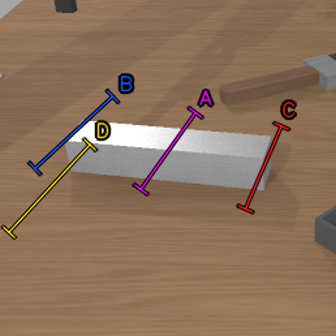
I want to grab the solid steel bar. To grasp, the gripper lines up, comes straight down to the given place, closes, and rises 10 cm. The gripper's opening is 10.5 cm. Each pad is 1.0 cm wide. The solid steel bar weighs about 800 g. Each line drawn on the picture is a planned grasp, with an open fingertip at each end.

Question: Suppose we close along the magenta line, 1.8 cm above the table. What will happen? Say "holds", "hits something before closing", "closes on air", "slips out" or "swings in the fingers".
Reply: holds
